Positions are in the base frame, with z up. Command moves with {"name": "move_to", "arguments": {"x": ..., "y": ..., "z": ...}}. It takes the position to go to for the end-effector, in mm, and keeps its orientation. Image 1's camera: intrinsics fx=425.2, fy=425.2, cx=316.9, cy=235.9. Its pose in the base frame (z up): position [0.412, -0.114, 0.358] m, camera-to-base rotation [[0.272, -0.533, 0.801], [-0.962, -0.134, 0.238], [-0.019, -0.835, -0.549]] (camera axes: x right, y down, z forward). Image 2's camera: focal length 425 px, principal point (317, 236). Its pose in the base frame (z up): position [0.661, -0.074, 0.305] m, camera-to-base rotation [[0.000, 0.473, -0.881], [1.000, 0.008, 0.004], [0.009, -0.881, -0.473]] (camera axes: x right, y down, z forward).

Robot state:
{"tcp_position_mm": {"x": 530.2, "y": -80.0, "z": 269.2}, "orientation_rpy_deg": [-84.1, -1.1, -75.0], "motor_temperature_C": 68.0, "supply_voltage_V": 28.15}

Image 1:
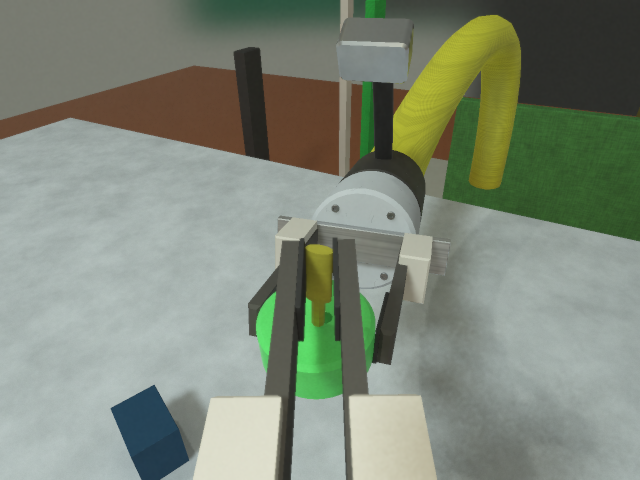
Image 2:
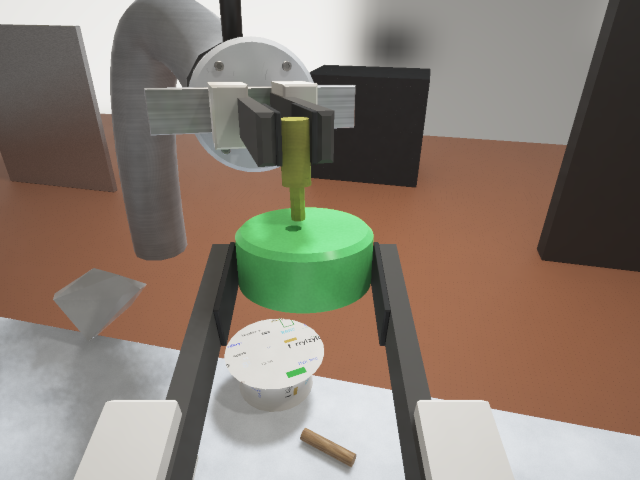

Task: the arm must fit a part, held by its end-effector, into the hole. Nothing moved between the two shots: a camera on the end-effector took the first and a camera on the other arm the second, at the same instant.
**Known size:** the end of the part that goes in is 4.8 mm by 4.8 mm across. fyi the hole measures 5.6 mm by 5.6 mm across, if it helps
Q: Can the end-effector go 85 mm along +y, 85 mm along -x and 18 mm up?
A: {"name": "move_to", "arguments": {"x": 445.2, "y": 5.0, "z": 287.2}}

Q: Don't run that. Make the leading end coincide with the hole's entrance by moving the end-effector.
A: {"name": "move_to", "arguments": {"x": 534.9, "y": -81.6, "z": 267.9}}
